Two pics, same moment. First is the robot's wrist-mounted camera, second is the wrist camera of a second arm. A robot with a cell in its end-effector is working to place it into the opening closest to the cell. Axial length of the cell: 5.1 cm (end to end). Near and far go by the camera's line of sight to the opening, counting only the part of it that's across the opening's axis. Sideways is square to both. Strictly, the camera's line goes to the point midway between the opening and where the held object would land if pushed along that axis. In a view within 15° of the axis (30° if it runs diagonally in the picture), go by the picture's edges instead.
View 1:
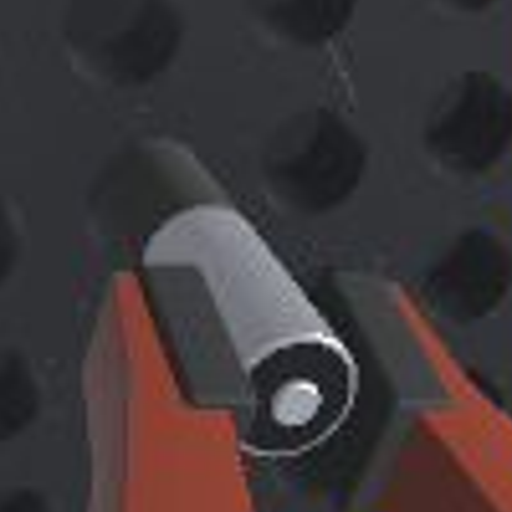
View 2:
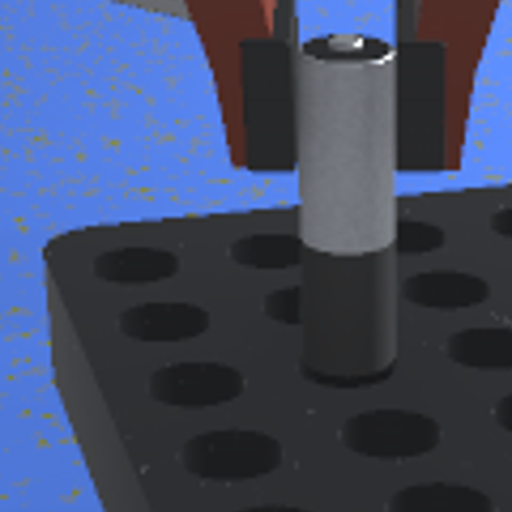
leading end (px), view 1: [148, 187]
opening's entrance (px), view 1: [143, 202]
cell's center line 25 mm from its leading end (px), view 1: [212, 280]
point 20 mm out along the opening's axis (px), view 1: [192, 275]
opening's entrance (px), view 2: [346, 365]
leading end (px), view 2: [348, 359]
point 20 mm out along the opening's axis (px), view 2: [345, 246]
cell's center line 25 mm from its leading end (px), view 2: [347, 209]
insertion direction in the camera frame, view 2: [-0.02, 0.86, 0.51]
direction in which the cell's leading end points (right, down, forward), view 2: [-0.02, 0.86, 0.51]
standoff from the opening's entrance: 0.1 mm
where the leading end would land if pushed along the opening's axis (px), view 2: [348, 359]
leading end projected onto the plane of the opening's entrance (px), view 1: [147, 187]
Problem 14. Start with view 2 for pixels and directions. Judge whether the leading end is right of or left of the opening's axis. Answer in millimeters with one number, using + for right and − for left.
0.3
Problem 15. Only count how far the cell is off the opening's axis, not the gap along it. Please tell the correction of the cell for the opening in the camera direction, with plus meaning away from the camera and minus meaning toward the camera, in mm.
-2.1 mm
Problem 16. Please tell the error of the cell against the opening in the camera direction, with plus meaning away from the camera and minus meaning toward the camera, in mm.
+2.1 mm
